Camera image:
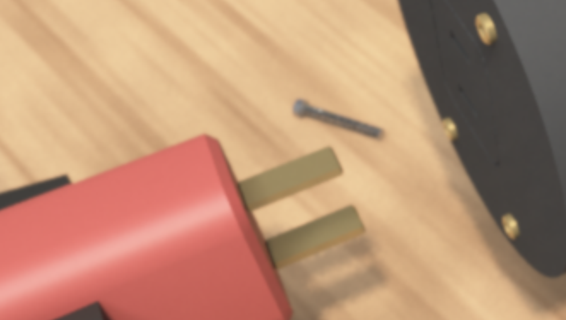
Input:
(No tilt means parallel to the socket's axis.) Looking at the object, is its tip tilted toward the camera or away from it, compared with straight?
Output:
toward
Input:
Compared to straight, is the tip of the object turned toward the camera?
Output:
Yes
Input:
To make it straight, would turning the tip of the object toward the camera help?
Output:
No
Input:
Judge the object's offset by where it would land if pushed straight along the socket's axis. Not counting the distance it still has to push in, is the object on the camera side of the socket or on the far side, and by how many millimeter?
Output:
On the far side, 3.2 mm.
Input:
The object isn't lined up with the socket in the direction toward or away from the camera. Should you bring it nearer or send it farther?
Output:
Nearer
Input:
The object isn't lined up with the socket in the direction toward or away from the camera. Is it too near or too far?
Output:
Too far
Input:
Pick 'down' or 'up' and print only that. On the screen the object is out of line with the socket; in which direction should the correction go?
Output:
up
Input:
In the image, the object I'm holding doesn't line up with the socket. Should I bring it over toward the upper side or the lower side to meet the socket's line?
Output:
upper
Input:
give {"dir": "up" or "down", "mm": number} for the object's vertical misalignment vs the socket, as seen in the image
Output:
{"dir": "down", "mm": 10.0}
